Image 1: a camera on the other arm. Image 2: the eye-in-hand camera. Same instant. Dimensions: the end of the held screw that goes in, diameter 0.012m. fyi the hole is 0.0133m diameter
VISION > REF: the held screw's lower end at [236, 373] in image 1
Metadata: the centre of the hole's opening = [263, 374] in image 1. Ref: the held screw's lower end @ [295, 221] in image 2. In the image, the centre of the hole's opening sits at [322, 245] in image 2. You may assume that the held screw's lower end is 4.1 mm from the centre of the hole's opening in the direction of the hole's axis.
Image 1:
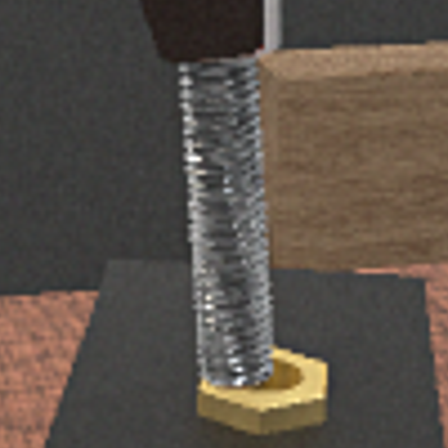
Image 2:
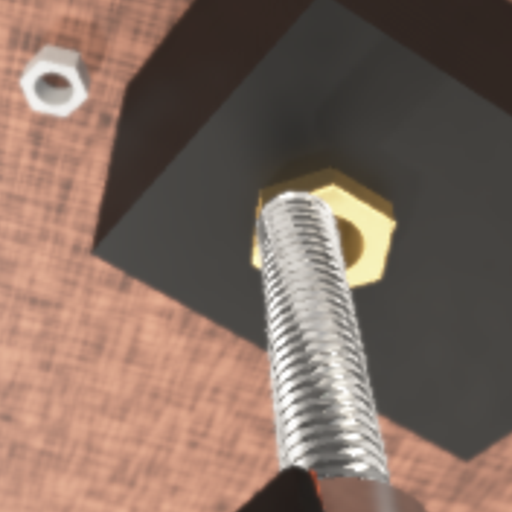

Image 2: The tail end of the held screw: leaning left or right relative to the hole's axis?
Right

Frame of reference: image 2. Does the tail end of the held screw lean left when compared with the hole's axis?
No

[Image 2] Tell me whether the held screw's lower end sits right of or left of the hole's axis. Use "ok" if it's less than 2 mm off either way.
Left

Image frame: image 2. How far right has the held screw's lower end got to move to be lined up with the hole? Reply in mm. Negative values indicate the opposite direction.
3.8

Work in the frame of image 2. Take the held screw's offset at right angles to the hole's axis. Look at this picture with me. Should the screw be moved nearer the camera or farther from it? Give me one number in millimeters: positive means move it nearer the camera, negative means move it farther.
-8.7 mm

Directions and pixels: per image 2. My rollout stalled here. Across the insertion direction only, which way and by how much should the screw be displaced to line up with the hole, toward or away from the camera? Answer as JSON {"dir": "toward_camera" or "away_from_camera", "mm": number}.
{"dir": "away_from_camera", "mm": 8.7}

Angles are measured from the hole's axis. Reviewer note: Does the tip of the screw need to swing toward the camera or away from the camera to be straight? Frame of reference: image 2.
The tip needs to swing 3° toward the camera.
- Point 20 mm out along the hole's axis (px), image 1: [268, 263]
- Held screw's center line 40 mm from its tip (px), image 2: [327, 433]
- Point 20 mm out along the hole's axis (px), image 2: [330, 341]
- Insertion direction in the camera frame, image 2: [0.12, -0.53, 0.84]
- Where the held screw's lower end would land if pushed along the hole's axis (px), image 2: [294, 204]
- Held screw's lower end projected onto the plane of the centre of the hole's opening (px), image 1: [236, 396]

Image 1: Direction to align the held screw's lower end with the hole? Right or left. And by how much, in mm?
Right, 4.3 mm
